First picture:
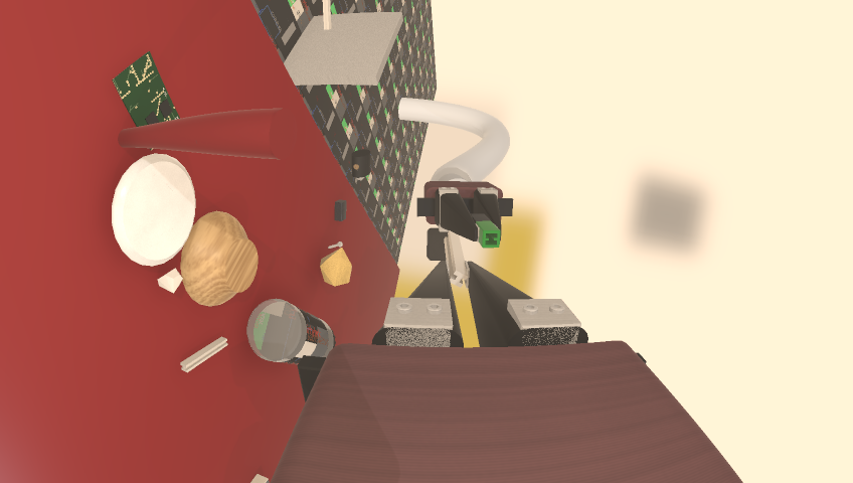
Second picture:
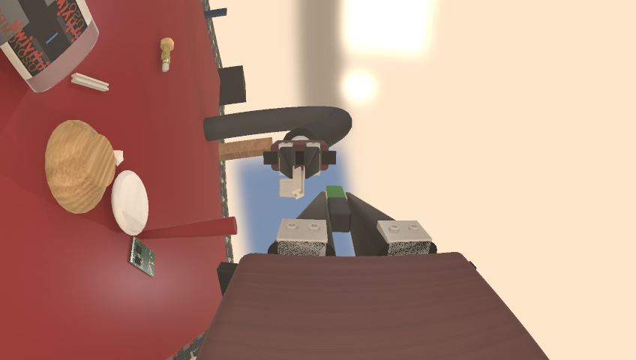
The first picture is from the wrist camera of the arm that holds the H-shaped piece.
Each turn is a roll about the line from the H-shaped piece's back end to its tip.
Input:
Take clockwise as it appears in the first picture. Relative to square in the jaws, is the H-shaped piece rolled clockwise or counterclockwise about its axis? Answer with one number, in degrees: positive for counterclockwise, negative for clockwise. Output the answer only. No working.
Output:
-28
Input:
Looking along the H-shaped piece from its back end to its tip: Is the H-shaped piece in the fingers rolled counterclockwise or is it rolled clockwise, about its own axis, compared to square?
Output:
clockwise
